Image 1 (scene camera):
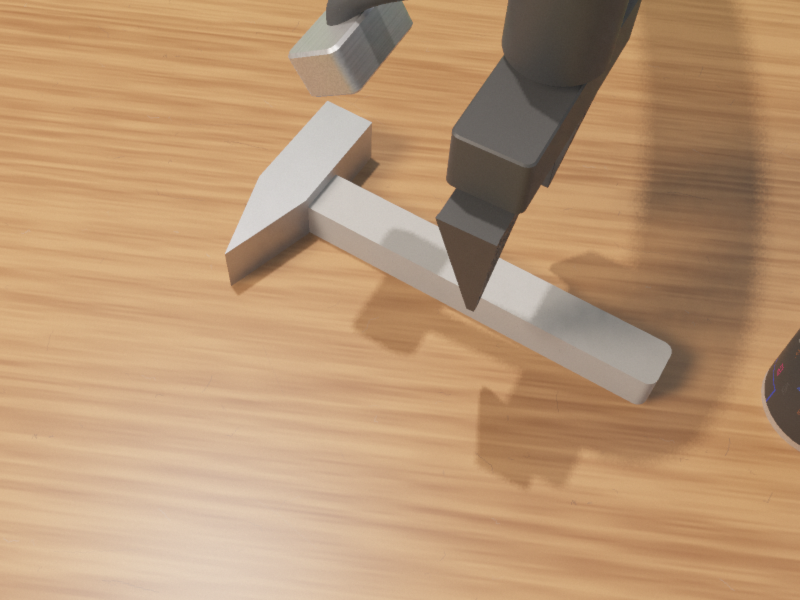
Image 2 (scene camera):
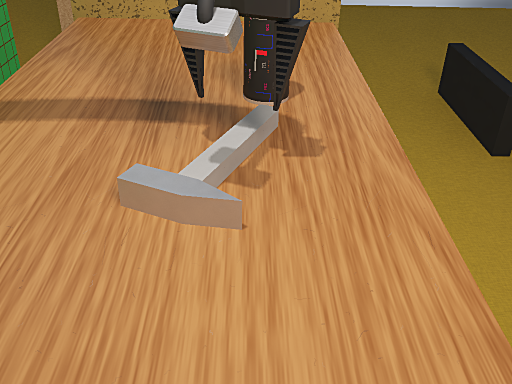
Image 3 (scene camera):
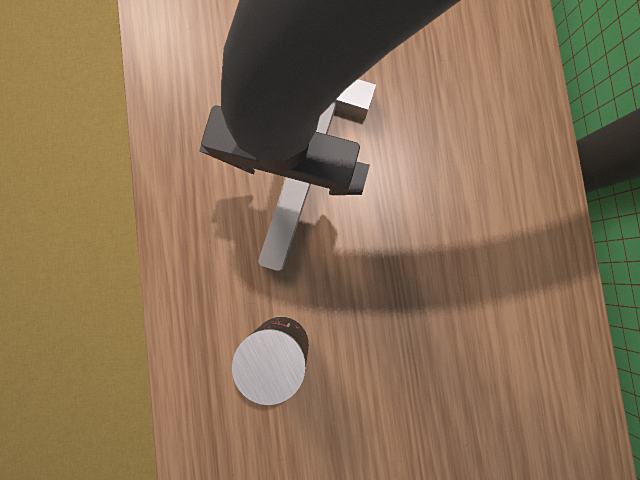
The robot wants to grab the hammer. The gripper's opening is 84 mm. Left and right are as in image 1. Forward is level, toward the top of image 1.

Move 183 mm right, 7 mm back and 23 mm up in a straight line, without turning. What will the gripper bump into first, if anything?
The can
